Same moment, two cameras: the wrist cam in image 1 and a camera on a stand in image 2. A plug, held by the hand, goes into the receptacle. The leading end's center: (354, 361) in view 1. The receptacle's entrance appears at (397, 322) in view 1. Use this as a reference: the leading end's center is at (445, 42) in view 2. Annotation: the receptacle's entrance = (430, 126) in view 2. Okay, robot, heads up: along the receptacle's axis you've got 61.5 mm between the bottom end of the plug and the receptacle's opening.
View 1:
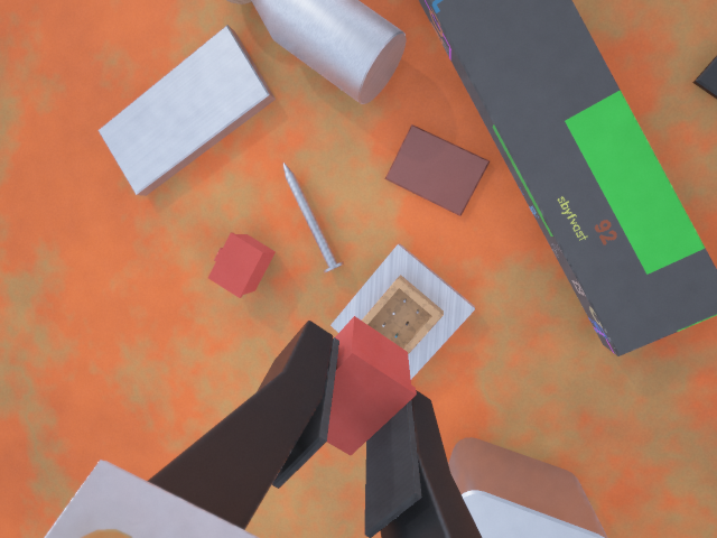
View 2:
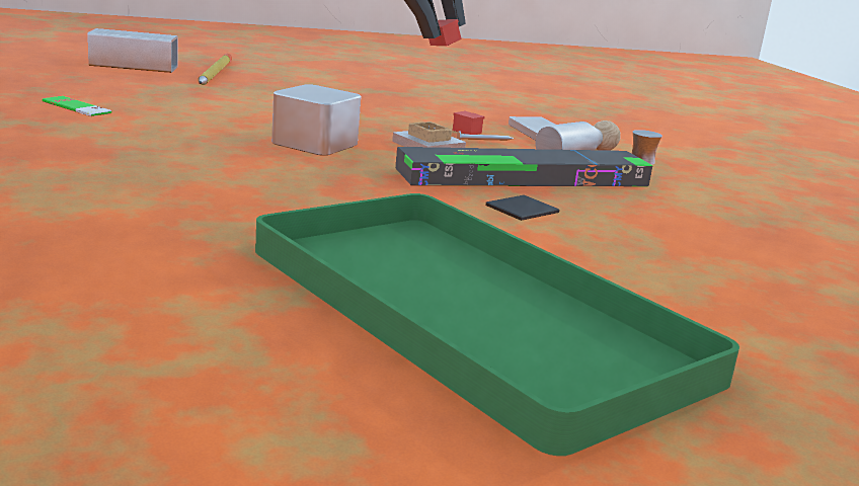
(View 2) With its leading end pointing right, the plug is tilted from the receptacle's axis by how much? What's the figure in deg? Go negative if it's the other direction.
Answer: 20
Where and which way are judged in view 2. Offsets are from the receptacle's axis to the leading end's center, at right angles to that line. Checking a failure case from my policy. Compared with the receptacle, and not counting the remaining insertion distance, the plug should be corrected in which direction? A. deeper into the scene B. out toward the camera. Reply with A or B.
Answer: B
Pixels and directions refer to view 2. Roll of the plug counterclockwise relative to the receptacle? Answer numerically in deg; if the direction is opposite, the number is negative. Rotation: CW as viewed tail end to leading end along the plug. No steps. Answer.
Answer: 0
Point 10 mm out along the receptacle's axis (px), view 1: (394, 328)
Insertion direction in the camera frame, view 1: [0.20, -0.10, 0.98]
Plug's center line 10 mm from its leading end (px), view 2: (442, 29)
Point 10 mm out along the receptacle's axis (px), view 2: (431, 112)
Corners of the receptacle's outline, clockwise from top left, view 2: (414, 123), (430, 122), (446, 128), (430, 130)
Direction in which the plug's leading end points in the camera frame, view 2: [0.26, 0.87, 0.42]
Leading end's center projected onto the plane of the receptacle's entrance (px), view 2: (437, 126)
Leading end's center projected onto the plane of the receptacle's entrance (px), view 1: (390, 309)
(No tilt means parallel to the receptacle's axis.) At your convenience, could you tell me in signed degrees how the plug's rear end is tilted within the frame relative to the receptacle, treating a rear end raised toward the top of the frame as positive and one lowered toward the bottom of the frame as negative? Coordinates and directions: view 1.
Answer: -19°
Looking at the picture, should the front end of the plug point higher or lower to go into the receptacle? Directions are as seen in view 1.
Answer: lower
